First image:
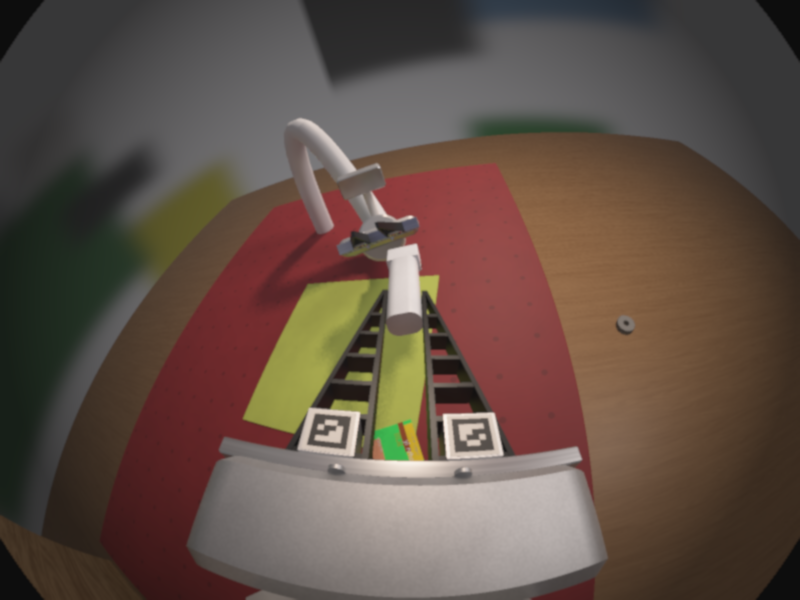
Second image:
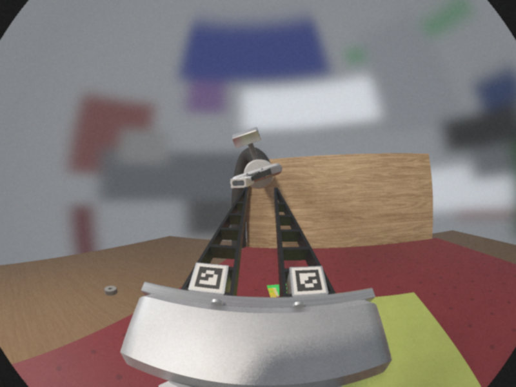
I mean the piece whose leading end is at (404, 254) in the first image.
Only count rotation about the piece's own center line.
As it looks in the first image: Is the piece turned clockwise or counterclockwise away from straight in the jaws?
Counterclockwise
